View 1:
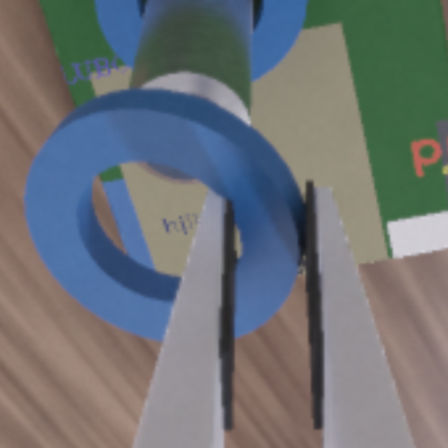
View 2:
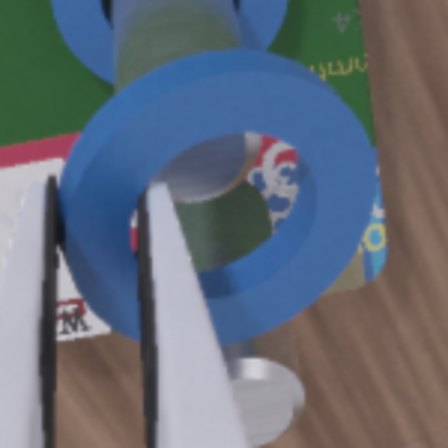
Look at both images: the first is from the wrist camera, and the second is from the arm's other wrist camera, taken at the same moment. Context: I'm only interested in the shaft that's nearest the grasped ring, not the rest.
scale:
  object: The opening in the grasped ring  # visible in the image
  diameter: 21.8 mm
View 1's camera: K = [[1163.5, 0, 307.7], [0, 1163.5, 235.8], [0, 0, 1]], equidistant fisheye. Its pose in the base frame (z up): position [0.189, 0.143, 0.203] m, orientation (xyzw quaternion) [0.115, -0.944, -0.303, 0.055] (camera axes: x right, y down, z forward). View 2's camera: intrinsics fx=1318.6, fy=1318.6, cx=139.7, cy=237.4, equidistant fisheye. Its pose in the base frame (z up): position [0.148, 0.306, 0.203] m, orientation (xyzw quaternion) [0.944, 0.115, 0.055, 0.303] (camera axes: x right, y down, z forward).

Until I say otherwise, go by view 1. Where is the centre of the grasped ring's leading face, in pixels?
(170, 210)

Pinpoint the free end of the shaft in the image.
(185, 137)

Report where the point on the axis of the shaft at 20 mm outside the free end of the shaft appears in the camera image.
(176, 221)

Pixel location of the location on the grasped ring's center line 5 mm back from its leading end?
(158, 232)

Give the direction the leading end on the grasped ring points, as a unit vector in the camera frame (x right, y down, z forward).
[0.21, -0.59, 0.78]

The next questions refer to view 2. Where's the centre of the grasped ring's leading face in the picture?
(210, 193)

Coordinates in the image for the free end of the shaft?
(190, 151)

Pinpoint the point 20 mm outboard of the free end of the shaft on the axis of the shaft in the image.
(202, 247)

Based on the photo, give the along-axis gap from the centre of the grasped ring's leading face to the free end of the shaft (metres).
0.0135

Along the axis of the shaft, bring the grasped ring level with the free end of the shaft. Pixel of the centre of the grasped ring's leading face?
(201, 131)

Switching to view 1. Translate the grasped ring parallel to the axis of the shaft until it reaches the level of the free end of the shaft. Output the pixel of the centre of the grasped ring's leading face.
(176, 155)

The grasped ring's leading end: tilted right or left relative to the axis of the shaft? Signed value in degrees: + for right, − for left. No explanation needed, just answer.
14

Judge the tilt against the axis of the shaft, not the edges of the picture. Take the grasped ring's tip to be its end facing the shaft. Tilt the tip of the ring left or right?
Left

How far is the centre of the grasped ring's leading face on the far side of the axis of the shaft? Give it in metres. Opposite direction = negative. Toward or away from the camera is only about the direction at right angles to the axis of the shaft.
0.0030

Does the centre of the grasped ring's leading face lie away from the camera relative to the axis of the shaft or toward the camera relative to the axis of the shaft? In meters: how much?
0.0030 m away

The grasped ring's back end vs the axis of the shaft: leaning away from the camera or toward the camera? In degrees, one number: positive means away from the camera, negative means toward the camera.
3

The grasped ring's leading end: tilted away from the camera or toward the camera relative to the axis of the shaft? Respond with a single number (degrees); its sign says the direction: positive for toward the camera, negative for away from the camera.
3

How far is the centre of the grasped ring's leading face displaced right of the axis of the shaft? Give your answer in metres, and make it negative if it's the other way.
-0.0009

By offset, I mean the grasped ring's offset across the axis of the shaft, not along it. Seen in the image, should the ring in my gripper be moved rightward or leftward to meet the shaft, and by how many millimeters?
Rightward, 0.9 mm

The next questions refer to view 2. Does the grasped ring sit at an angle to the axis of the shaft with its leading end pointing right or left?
Left

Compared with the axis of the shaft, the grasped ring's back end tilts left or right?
Right
